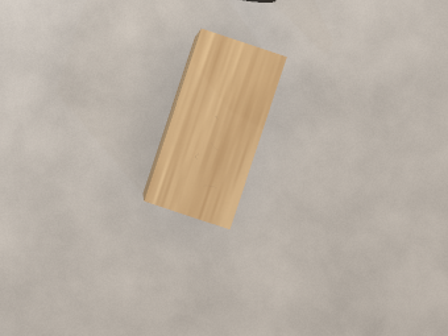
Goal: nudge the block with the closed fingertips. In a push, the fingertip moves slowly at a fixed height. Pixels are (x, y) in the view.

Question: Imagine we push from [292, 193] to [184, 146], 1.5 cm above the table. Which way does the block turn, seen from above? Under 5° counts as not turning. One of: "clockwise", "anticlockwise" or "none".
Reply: clockwise
